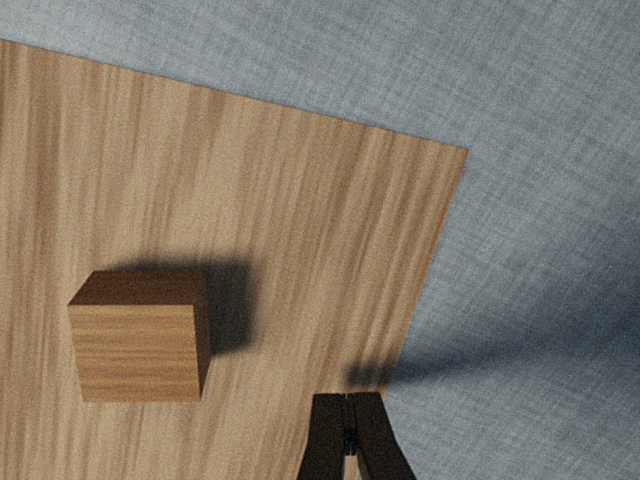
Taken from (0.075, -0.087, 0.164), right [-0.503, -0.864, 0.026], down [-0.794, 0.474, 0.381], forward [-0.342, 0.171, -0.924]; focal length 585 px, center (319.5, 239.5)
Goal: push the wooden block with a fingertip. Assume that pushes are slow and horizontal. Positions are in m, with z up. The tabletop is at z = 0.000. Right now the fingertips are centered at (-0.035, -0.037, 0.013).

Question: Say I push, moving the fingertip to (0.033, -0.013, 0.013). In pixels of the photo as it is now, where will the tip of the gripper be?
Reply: (154, 275)

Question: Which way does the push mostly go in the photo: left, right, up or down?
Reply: left

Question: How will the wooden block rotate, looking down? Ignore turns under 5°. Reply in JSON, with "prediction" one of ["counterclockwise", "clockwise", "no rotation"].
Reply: {"prediction": "counterclockwise"}
